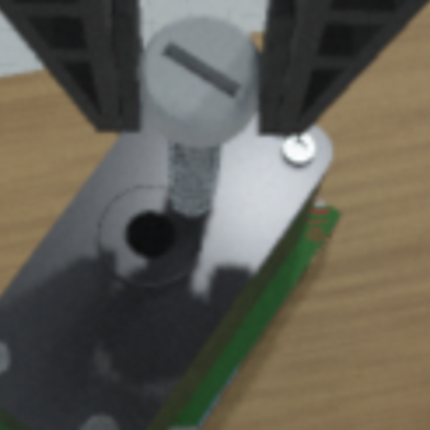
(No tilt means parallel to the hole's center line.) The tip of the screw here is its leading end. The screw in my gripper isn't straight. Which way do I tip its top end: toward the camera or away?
Away from the camera.

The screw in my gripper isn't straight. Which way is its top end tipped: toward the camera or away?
Toward the camera.

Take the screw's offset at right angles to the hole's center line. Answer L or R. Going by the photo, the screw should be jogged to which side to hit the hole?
L

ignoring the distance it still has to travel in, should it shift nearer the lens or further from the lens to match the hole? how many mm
nearer the lens, 7.2 mm
